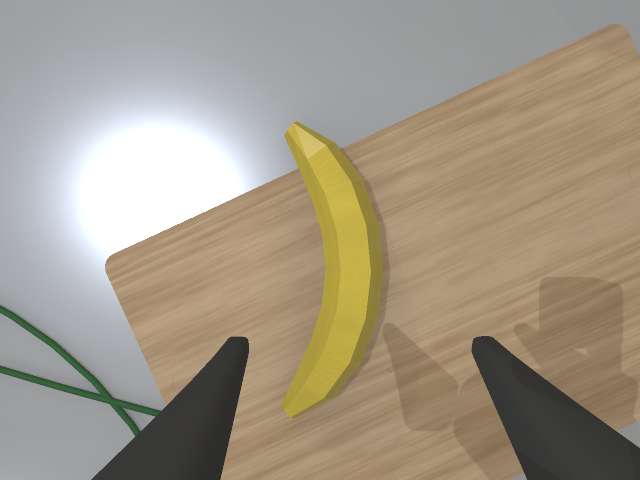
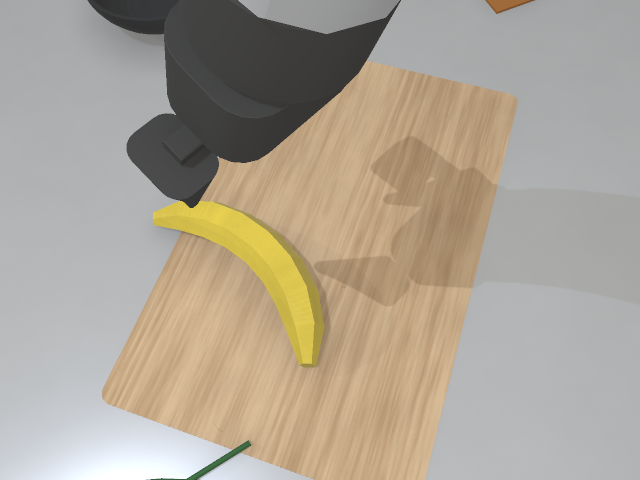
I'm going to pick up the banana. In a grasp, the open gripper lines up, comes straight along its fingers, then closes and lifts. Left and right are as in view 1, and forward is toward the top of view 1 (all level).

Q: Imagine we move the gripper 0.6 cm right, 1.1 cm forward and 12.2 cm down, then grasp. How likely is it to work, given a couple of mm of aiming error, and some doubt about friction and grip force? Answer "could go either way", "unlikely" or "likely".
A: could go either way

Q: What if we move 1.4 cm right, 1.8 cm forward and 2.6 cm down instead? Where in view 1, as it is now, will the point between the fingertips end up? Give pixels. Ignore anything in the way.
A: (395, 276)

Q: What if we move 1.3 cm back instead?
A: (360, 392)

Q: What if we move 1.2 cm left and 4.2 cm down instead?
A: (320, 321)

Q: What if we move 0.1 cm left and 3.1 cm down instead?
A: (350, 326)
